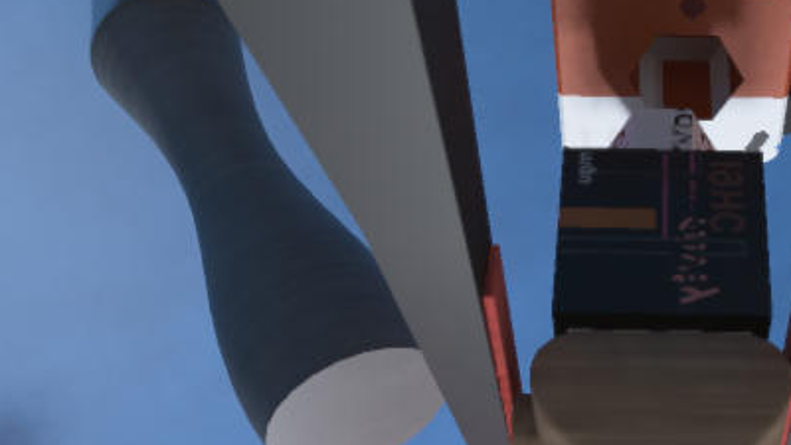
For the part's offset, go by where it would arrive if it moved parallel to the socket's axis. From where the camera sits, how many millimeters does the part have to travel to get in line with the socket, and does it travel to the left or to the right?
3.8 mm, to the right

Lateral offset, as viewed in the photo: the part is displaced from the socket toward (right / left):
Left

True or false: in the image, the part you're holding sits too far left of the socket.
True

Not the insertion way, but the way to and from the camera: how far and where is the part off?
7.1 mm too far from the camera

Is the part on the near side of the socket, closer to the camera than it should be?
No
